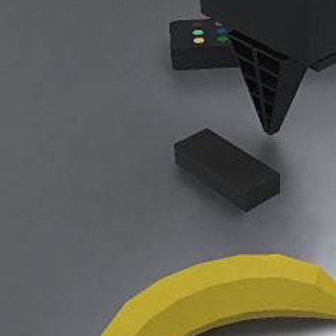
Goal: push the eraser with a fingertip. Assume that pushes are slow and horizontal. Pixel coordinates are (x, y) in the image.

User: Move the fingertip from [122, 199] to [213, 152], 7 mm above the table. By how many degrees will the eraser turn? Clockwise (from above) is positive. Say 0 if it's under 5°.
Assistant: 31
